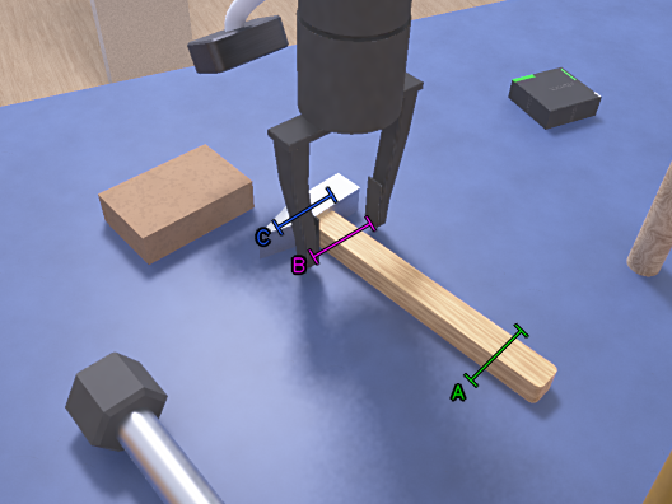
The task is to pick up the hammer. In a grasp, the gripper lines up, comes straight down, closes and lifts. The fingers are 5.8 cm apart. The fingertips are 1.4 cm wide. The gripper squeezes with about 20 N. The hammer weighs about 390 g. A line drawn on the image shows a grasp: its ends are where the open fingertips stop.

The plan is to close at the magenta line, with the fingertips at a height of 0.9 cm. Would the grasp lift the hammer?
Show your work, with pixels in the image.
Open fingertips: (313, 256) and (370, 223)
Way in: clear.
The fingers overlap it by 0.9 cm from their tips.
Width at the pads: 2.2 cm
Once gripped, the pads press on it head-on.
Weight: about 390 g
Center of mass: (326, 222), 2.1 cm horizontally from the middle of where it's gripped
The pads can hold that.
Answer: Yes
